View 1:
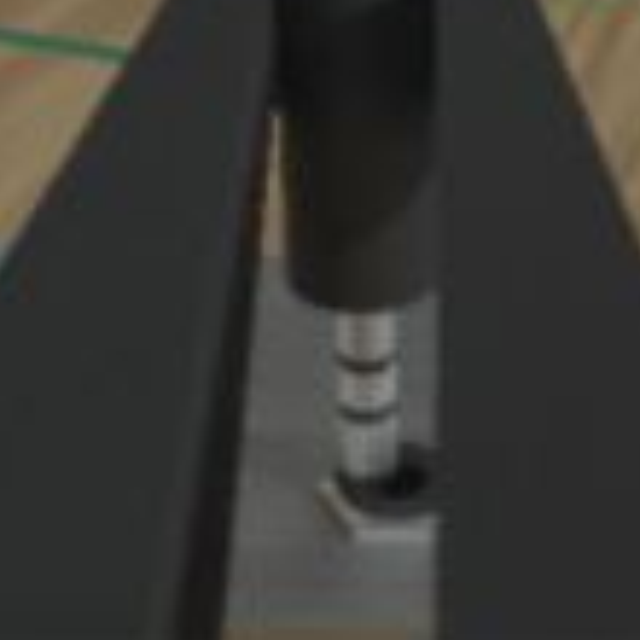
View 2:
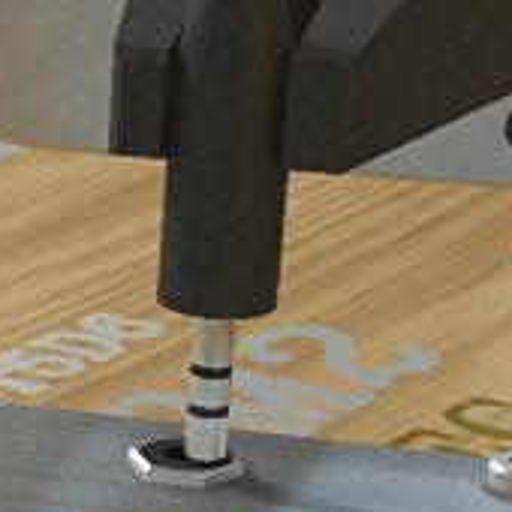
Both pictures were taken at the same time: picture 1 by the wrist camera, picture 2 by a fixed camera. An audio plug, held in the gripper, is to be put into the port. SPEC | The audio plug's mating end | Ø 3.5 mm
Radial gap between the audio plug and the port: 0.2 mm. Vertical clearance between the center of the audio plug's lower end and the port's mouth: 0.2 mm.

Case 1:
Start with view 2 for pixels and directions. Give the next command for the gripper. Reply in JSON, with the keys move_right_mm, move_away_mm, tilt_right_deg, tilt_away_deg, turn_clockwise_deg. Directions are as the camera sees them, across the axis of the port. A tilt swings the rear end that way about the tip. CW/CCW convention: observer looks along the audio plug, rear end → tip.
{"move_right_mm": -1.6, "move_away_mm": 1.3, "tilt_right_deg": -1, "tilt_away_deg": 0, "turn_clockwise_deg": 0}
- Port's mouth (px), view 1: (397, 480)
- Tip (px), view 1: (369, 467)
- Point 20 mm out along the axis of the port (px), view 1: (393, 193)
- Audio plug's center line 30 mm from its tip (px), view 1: (356, 34)
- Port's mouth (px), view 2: (185, 454)
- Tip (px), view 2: (204, 458)
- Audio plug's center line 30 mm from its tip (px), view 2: (231, 113)
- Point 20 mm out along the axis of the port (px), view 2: (200, 228)
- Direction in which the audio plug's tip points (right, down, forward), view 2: [-0.02, 0.91, 0.40]
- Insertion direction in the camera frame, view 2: [0.00, 0.92, 0.40]
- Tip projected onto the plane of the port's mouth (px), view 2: (204, 460)
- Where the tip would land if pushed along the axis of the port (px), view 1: (369, 470)
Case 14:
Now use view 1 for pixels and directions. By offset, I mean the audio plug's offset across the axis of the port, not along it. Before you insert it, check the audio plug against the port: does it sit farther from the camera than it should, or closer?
Farther
